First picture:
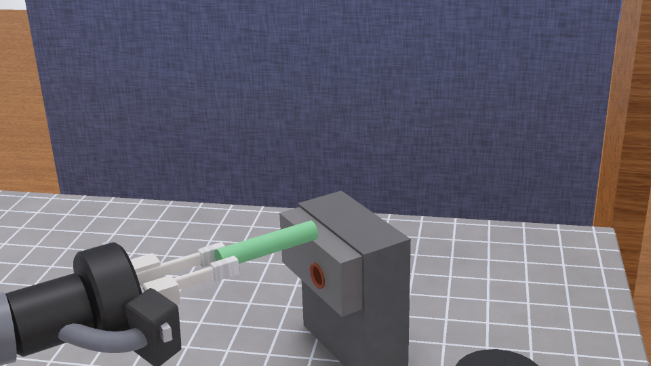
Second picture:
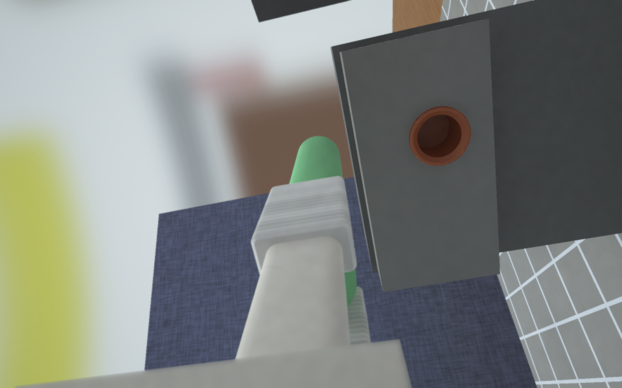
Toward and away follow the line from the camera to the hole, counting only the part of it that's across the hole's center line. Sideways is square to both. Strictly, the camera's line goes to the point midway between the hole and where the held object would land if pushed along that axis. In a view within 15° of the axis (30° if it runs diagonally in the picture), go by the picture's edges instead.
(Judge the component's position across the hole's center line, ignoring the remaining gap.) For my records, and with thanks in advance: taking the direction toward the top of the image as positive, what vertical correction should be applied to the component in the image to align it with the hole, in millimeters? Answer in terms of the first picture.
-35.4 mm

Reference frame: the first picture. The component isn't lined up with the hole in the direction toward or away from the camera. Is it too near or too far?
Too near

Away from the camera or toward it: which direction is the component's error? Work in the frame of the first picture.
Toward the camera.

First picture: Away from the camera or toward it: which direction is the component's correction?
Away from the camera.
